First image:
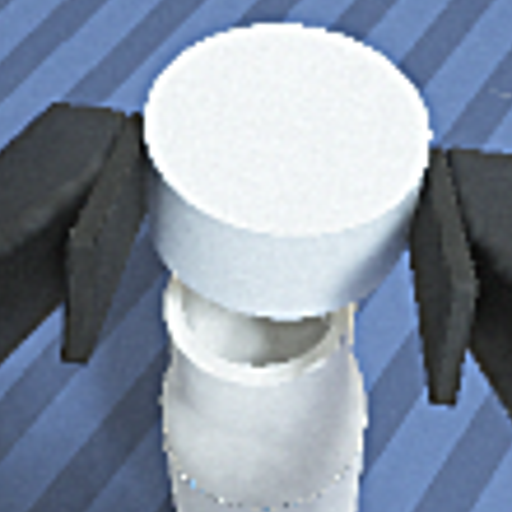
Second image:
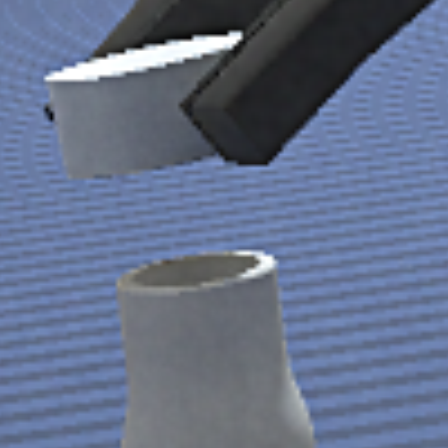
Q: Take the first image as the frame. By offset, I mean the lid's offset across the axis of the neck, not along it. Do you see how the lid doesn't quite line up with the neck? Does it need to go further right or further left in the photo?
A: It needs to go further left.
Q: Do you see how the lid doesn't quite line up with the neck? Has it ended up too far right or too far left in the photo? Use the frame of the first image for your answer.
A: It's ended up too far right.
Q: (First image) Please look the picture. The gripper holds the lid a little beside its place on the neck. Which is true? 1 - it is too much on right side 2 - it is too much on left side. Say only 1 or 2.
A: 1
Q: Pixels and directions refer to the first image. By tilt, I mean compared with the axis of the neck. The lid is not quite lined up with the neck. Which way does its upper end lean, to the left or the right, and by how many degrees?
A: To the right, 4°
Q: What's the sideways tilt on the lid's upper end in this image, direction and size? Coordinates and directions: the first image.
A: Right, 4°
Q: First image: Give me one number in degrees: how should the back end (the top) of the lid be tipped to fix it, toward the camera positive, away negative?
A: +2°
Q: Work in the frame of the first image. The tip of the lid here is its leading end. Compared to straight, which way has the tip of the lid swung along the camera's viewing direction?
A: Toward the camera
